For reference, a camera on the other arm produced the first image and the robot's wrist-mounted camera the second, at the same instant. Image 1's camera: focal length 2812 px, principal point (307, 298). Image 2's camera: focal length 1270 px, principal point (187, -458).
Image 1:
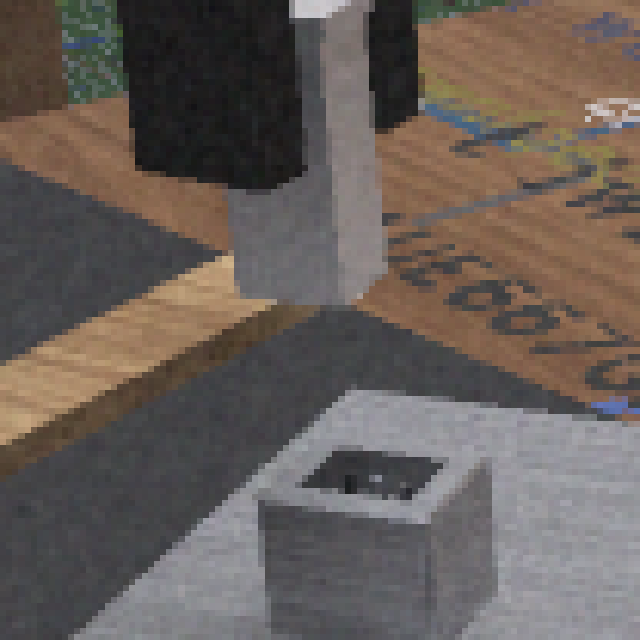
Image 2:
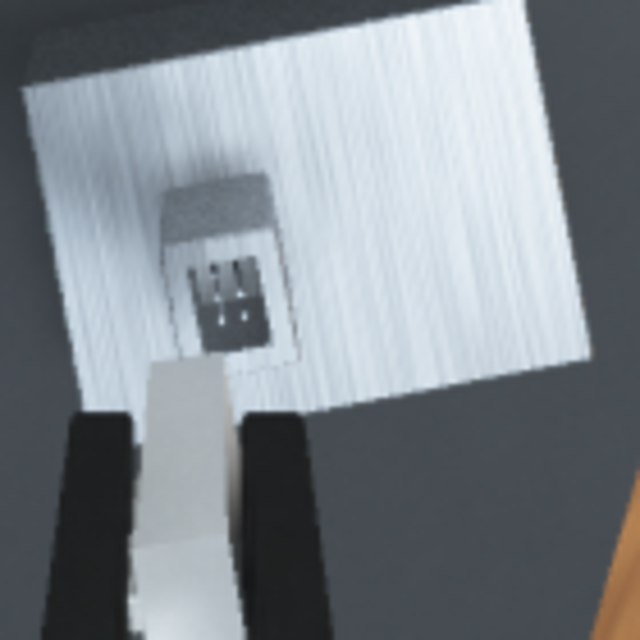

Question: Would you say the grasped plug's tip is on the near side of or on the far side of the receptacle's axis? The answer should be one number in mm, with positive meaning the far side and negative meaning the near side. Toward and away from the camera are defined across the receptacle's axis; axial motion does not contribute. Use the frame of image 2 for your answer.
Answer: -1.7
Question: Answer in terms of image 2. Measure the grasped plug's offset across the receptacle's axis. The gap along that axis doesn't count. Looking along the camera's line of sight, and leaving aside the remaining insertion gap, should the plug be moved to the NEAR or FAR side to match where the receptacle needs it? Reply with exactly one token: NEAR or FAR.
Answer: FAR
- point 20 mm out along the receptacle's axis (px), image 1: (357, 279)
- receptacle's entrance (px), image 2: (230, 306)
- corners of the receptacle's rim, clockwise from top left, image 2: (186, 268), (256, 255), (273, 344), (203, 358)
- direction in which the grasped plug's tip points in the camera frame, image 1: [0.09, 0.92, 0.38]
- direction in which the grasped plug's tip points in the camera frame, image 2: [0.02, 0.00, 1.00]
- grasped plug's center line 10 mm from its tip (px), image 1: (302, 185)
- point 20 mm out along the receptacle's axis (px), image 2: (236, 413)
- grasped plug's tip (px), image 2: (194, 403)
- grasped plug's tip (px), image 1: (312, 286)
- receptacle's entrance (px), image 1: (373, 473)
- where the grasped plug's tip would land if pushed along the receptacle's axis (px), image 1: (330, 489)
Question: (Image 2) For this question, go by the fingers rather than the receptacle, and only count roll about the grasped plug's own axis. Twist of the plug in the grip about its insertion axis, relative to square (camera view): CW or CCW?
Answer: CCW
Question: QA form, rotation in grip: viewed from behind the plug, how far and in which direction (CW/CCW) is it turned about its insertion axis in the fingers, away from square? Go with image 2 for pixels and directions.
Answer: 9° CCW
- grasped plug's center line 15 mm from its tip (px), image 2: (192, 504)
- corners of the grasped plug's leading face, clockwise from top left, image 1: (236, 297), (281, 263), (387, 275), (344, 311)
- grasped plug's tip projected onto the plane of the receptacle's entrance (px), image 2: (193, 294)
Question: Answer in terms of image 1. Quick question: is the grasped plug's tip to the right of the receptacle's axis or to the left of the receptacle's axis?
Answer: left
